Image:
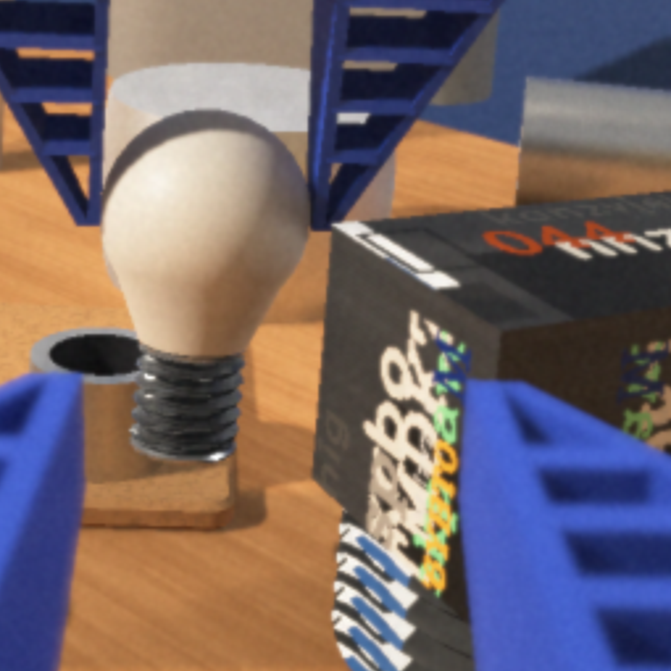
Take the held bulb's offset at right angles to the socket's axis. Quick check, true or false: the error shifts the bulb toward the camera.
True
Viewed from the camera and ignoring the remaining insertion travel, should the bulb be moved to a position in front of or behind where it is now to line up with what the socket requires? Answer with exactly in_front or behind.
behind
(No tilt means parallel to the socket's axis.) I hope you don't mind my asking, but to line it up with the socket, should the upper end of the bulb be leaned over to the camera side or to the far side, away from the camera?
Camera side
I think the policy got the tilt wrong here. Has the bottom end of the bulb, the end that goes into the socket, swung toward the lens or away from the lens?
toward
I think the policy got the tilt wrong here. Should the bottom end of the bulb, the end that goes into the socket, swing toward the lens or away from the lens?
away
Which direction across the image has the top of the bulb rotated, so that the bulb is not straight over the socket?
Right
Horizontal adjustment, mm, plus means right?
-11.6 mm
